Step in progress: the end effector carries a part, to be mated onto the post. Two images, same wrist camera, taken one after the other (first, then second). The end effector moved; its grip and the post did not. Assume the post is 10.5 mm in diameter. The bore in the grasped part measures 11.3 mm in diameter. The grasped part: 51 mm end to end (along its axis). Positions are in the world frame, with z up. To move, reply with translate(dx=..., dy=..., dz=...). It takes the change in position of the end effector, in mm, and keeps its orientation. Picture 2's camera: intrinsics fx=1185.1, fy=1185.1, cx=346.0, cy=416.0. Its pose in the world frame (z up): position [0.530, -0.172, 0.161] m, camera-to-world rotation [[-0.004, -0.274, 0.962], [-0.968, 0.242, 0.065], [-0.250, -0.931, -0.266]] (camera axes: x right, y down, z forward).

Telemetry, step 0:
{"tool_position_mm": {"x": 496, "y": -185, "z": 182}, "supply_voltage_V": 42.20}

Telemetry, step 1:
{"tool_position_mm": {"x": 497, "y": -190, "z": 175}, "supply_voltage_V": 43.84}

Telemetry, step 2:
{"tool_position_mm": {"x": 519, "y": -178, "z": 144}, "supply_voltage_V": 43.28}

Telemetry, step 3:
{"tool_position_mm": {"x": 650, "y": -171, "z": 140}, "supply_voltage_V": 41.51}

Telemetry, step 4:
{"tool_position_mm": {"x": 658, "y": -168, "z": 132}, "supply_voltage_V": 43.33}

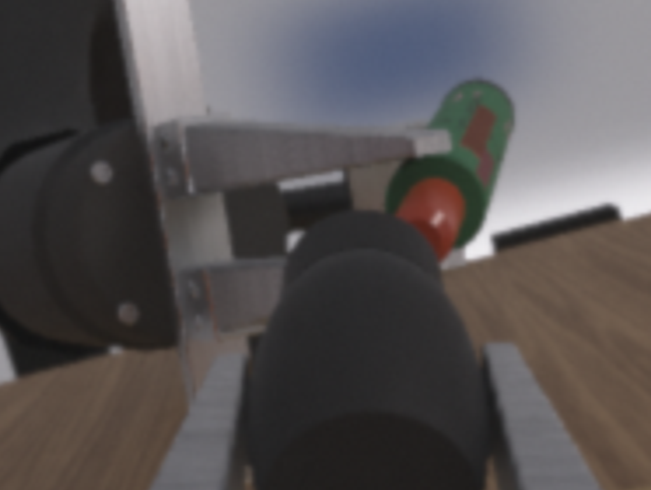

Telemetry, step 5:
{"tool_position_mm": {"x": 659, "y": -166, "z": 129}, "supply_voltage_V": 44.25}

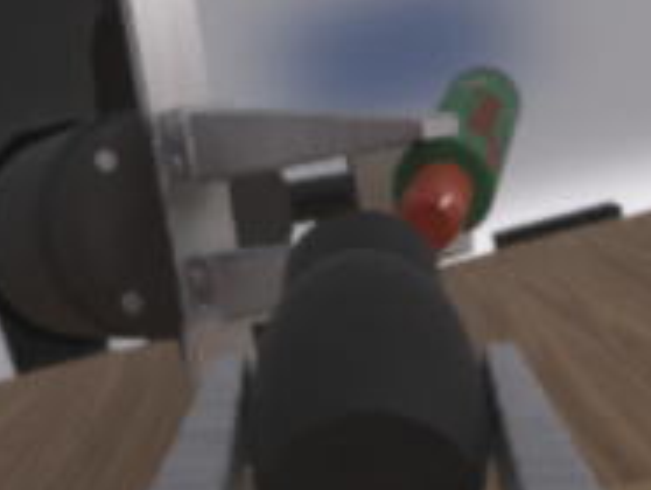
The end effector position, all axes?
{"x": 659, "y": -166, "z": 129}

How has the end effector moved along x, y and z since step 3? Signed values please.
{"x": 9, "y": 5, "z": -11}
